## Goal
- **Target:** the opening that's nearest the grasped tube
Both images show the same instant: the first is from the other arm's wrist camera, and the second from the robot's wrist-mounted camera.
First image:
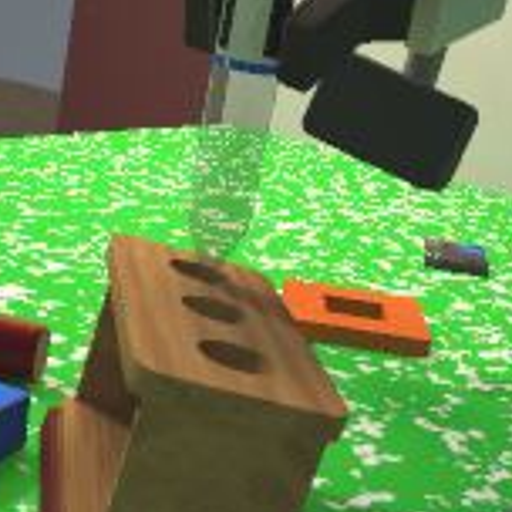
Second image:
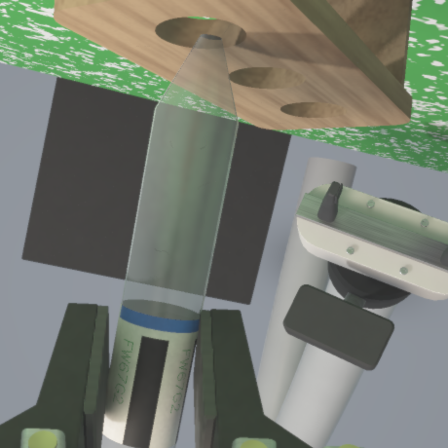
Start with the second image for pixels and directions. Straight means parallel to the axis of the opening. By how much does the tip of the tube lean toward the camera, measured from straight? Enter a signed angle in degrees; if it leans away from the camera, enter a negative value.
7°
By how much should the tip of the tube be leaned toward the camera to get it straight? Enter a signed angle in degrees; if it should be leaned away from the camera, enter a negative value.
-7°
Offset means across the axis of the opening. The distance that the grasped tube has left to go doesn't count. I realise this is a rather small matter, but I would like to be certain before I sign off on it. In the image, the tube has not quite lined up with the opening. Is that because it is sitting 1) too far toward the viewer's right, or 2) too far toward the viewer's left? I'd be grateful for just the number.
1
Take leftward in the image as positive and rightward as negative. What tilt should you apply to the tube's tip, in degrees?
6°
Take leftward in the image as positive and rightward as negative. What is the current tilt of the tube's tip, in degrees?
-6°
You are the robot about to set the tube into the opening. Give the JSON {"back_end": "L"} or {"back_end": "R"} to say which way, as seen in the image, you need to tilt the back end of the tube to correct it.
{"back_end": "R"}
